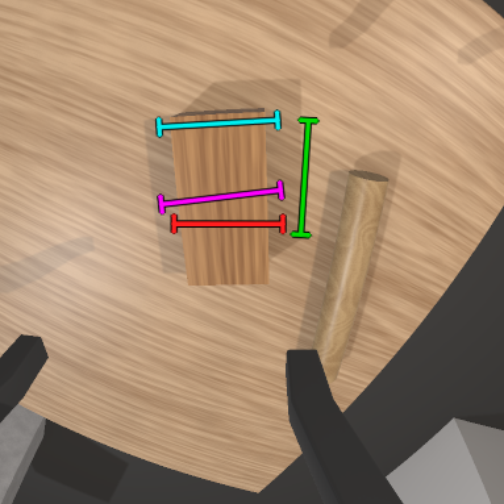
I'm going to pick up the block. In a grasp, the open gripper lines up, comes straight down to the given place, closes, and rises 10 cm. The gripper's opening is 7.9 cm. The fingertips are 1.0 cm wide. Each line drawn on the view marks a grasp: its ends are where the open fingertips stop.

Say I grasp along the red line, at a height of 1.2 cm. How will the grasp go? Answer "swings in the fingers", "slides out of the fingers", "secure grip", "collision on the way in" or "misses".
secure grip
